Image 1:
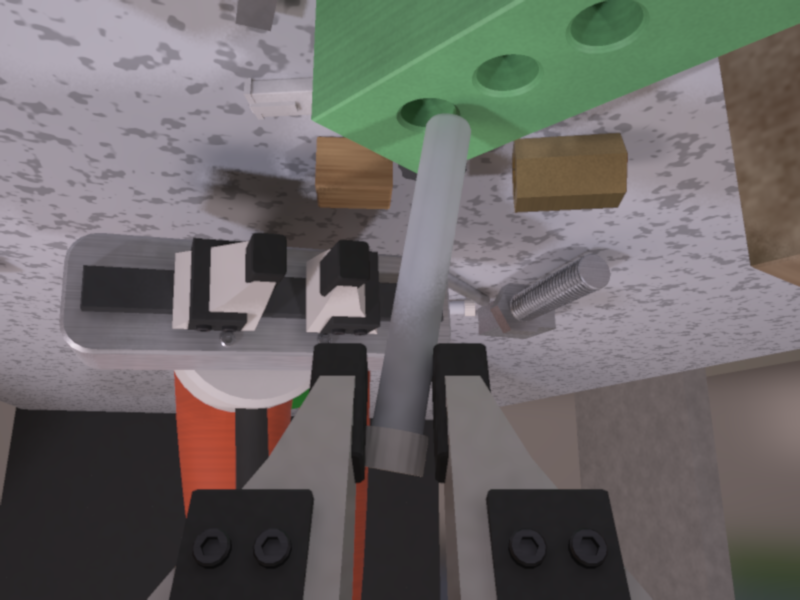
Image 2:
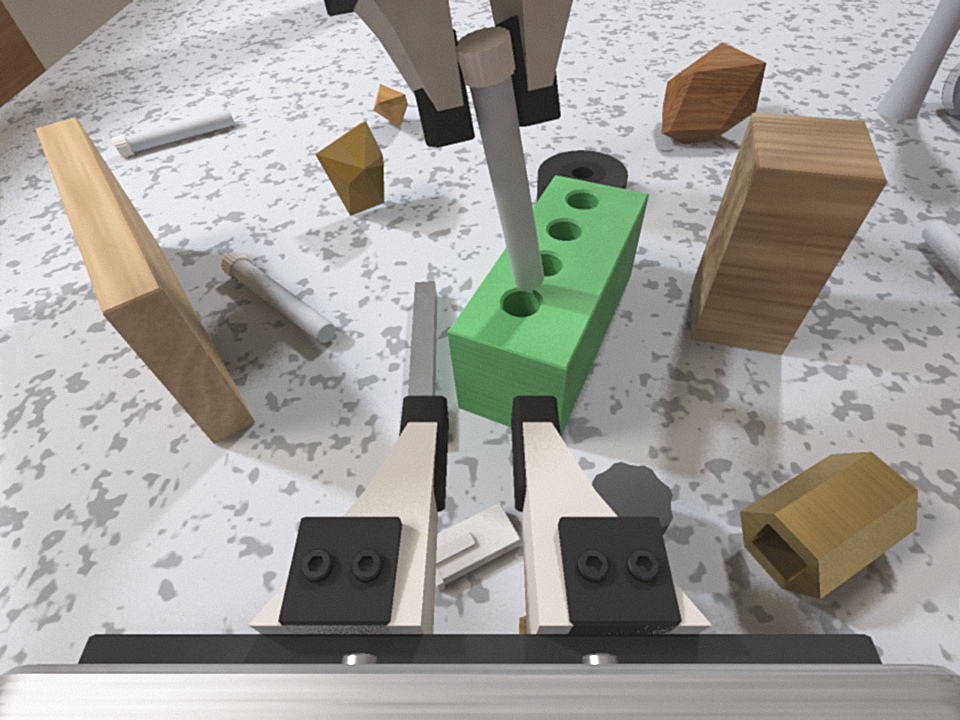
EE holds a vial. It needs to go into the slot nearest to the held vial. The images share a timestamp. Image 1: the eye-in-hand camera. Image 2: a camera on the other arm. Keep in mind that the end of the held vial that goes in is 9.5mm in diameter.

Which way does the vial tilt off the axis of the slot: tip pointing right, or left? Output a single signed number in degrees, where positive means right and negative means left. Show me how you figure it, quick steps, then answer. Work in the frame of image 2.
Tip at [529, 281]
50 mm back along its center line: [500, 134]
If it were straight, that would be at [534, 125]
The difference has a component of 33.2 px left
At about 4.12 px/mm, that's 33.2 / 4.12 = 8.1 mm
Its tail end leans asin(8.1 / 50) = 9° that way, so its tip points right
Final answer: 9

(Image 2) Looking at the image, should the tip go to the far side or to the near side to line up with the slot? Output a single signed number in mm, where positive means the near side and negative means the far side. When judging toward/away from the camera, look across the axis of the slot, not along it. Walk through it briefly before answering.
Image 2: tip at [529, 281], slot at [521, 301]
Image 1: tip at [449, 125], slot at [428, 116]
Let g be the gap along the axis, d the offset away from image 2's camera, and s the offset to the right in image 2
s ≈ 2.4 mm
In image 2 it looks 6.5 mm out along the axis: 0.72 g + 0.69 d - 0.01 s = 6.5
In image 1 it looks 2.0 mm out along the axis: 0.85 g - 0.46 d + 0.25 s = 2.0
Solving: g = 4.3 mm, d = 4.9 mm
Final answer: 4.9

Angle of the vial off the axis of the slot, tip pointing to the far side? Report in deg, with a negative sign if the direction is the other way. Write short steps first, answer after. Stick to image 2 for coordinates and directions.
If it were straight, the vial would be seen about 49° from end-on
It's seen about 46° from end-on
Its tail end leans 49 - 46 = 3° to the near side, so its tip points to the far side
Final answer: 3

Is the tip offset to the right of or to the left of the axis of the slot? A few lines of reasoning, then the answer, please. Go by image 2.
Tip at [529, 281], slot at [521, 301]
Gap along the axis ≈ 4.3 mm
Pushed straight in, it lands at [529, 291]
Its miss has a component of 7.4 px right
Scale that way ≈ 3.12 px/mm
Offset = 7.4 / 3.12 = 2.4 mm
Final answer: right
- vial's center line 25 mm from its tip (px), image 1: [430, 233]
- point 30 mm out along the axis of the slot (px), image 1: [430, 245]
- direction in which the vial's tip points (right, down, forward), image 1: [0.17, -0.95, 0.27]
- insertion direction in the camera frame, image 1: [0.00, -0.97, 0.26]
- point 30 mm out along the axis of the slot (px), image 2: [522, 221]
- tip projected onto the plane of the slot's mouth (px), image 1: [448, 107]

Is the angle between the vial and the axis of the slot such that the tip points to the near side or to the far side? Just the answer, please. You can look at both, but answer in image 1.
far side

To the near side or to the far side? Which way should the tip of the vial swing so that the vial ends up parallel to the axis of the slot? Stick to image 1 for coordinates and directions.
near side
